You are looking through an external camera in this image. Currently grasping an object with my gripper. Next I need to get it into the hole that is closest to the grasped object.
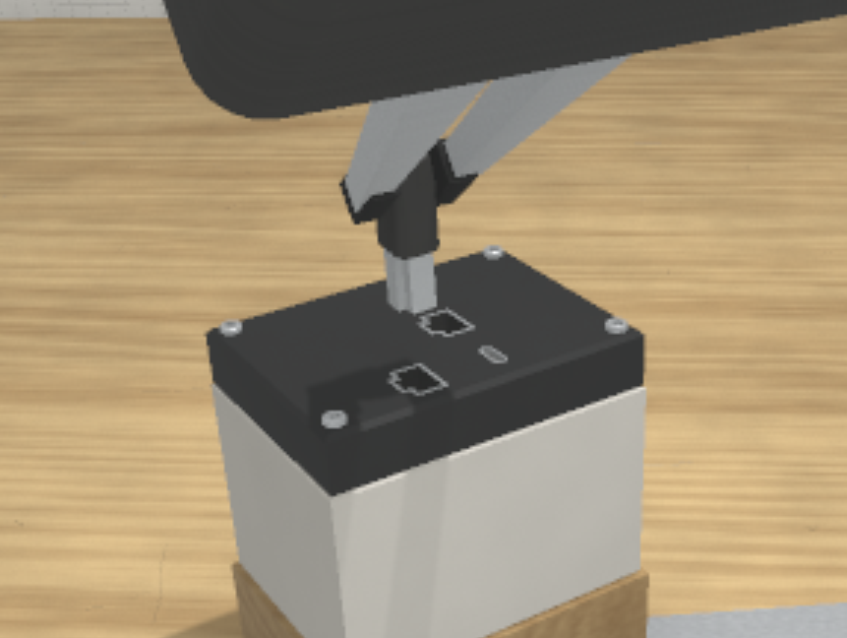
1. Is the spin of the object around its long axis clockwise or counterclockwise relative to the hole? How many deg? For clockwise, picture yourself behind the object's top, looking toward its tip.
Unclear from this view: somewhere between 7° clockwise and 22° counterclockwise. A closer look or another angle would help.

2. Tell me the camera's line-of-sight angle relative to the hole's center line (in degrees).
62°

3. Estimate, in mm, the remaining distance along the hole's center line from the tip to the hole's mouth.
21.7 mm

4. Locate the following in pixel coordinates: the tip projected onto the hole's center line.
[413, 300]

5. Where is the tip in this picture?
[413, 302]

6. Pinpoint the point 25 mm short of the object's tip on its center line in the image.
[405, 206]

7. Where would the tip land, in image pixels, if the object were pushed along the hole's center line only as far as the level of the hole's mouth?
[418, 380]

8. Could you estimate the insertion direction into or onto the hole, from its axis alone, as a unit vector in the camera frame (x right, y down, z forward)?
[0.03, 0.84, 0.55]
